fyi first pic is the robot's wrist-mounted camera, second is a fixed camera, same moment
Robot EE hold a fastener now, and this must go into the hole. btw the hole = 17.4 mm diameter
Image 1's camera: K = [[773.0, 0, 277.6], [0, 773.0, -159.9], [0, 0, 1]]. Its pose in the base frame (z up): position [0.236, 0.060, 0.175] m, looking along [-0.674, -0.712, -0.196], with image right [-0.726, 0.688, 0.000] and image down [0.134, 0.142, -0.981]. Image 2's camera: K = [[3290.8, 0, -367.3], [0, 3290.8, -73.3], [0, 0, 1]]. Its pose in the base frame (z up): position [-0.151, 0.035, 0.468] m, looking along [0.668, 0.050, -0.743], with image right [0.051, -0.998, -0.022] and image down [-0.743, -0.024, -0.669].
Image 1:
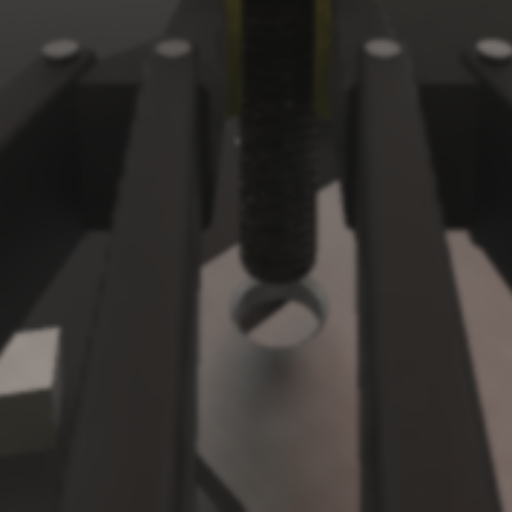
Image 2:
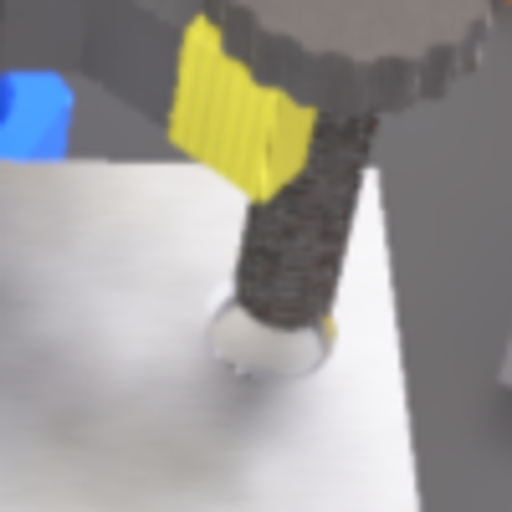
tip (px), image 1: (278, 258)
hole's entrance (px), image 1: (279, 305)
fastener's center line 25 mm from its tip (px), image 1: (278, 145)
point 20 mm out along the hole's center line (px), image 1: (279, 217)
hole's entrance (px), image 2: (269, 326)
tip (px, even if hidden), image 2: (283, 291)
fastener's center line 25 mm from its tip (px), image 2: (305, 189)
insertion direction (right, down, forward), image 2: [0.02, 0.67, 0.74]
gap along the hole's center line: 10 mm
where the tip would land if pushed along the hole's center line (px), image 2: (275, 329)
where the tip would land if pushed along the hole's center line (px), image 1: (278, 301)

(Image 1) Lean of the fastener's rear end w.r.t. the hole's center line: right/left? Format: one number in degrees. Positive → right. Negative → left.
0.0

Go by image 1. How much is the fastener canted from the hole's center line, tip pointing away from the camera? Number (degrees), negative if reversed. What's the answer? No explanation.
0.0

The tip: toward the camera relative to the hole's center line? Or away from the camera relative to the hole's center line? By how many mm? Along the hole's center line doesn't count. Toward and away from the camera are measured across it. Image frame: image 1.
1 mm away
